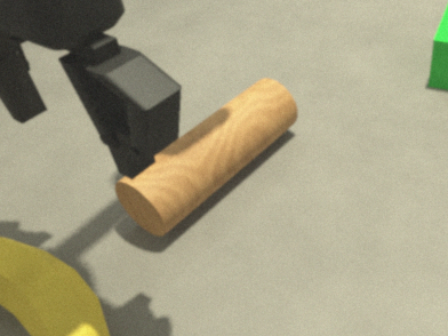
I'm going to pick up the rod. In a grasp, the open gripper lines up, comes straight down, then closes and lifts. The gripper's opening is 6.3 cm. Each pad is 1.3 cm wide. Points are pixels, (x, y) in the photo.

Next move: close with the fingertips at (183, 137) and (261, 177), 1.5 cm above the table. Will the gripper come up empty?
No
